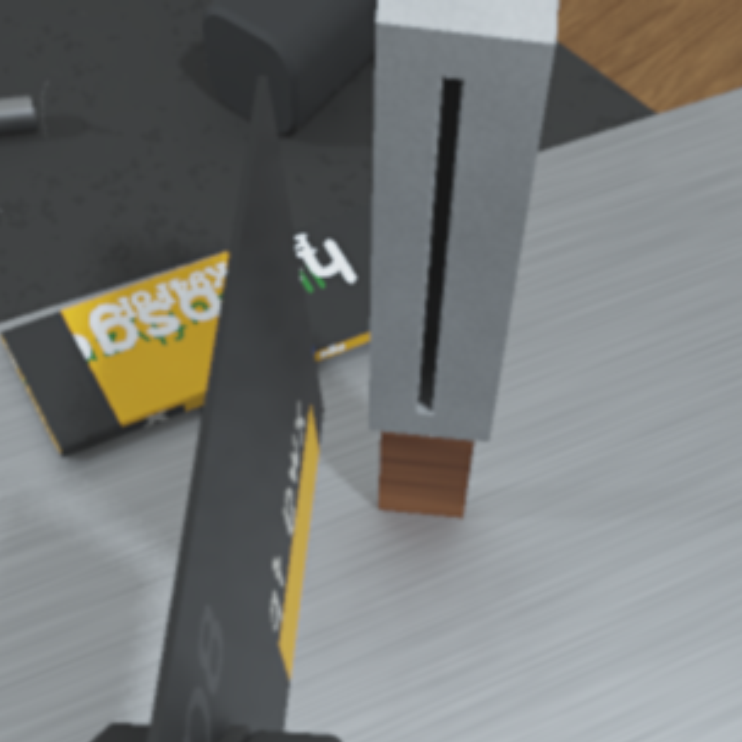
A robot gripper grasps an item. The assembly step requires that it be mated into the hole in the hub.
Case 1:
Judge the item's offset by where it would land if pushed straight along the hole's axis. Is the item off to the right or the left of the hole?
It's off to the left.

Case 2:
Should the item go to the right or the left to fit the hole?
It should go to the right.

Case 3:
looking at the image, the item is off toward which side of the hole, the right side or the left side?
the left side

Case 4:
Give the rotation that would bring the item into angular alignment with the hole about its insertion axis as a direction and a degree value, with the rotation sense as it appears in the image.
clockwise 5 deg

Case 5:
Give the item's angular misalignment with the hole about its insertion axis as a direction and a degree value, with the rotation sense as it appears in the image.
anticlockwise 5 deg
